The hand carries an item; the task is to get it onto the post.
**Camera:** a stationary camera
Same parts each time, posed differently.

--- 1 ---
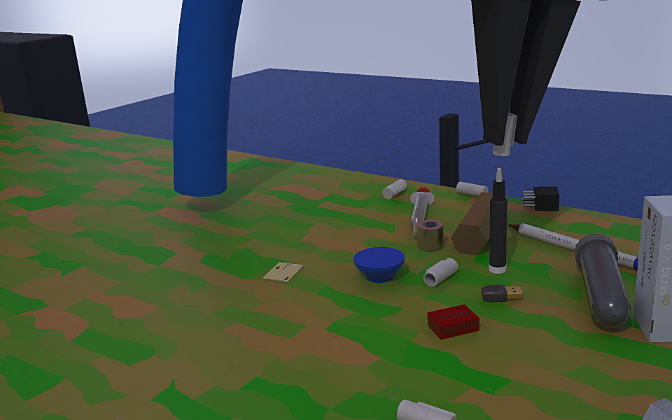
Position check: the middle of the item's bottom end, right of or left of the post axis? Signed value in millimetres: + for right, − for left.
+1.2

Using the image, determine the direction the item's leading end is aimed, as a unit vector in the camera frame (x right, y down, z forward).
[-0.05, 0.93, 0.37]

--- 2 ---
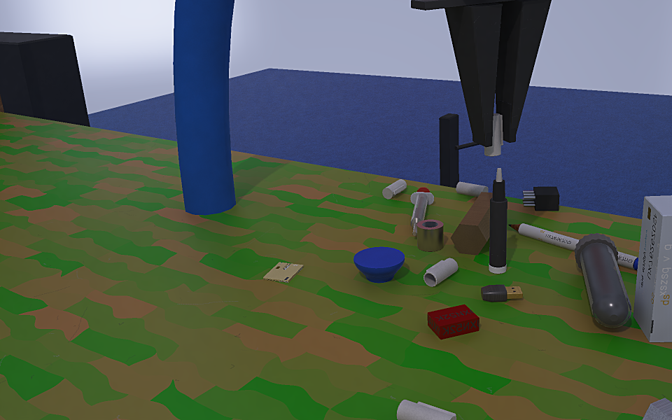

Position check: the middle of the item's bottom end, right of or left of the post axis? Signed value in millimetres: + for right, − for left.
-5.3

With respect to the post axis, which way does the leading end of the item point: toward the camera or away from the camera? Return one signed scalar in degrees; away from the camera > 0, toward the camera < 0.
-4

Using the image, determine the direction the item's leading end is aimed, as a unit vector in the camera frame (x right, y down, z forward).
[0.10, 0.95, 0.28]

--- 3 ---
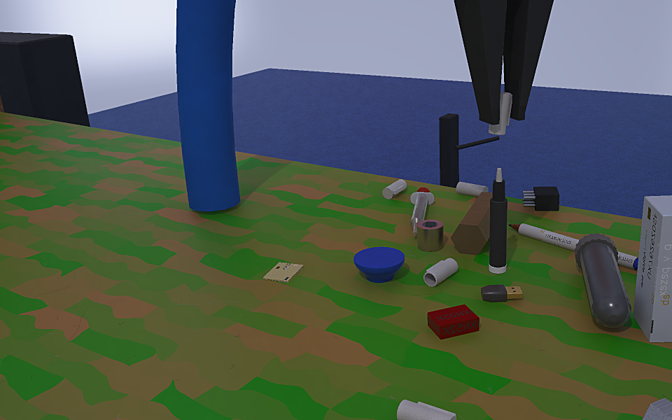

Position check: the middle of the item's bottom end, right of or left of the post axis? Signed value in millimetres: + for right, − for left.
-2.4

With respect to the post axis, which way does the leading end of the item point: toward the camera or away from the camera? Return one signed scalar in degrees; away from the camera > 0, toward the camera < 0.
-5

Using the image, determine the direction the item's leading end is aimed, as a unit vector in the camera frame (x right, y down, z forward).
[-0.07, 0.95, 0.29]

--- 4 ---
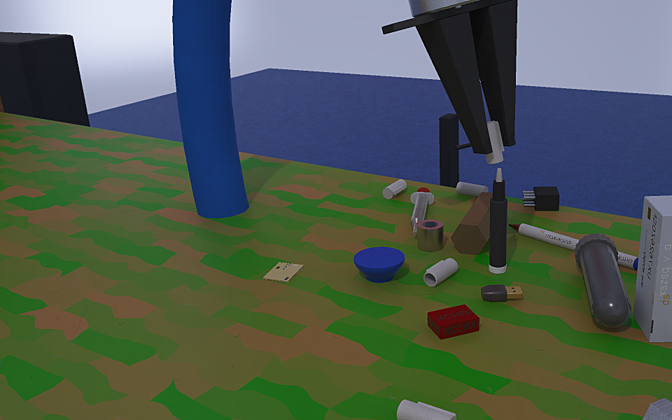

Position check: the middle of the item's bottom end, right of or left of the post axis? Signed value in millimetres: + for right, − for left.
-3.0

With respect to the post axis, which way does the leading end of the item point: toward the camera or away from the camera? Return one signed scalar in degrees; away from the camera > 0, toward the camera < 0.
-5

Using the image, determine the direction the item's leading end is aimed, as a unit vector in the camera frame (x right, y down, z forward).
[0.25, 0.94, 0.22]

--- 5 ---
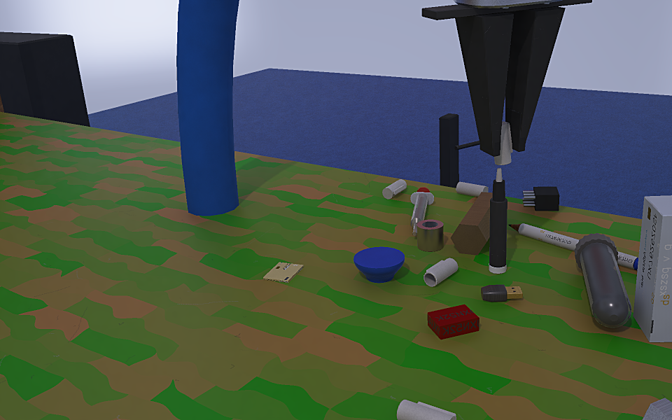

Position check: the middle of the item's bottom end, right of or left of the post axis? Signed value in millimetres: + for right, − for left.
+3.0

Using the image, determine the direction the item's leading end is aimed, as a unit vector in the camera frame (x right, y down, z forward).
[0.19, 0.92, 0.33]

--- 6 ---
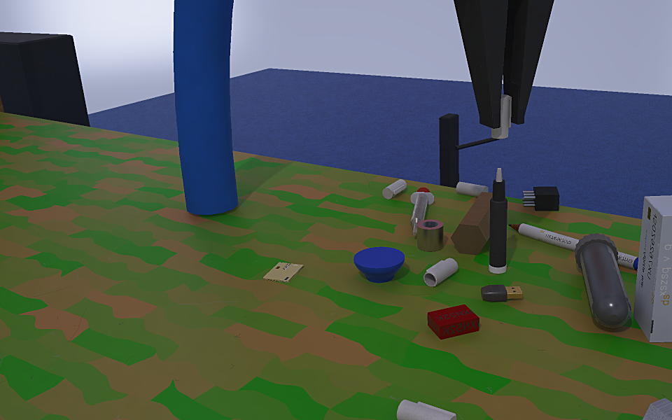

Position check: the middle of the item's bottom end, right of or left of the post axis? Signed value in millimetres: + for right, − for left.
0.0

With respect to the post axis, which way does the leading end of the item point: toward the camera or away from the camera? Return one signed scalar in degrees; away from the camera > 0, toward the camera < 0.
0

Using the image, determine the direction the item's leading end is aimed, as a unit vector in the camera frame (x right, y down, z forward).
[0.06, 0.93, 0.35]

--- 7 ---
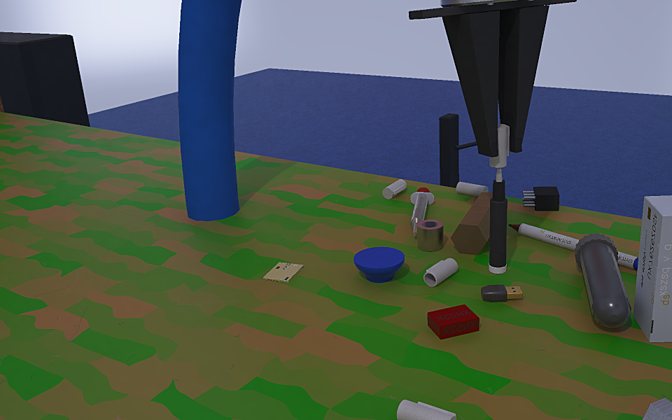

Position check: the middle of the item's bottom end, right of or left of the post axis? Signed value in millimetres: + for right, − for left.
-1.0

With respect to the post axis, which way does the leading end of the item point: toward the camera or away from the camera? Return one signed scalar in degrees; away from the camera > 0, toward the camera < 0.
0

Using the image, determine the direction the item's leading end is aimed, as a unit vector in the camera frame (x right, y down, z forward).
[0.06, 0.93, 0.35]

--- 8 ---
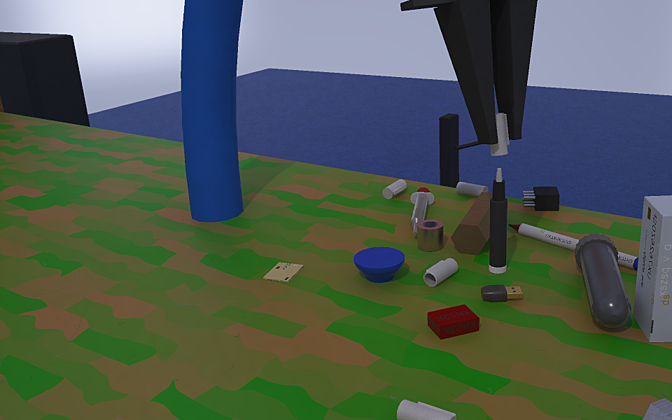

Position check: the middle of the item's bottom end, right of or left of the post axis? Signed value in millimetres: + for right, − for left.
0.0

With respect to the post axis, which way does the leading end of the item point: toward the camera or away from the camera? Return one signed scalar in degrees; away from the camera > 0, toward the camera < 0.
-9

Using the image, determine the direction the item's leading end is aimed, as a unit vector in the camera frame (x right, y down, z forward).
[0.14, 0.97, 0.18]
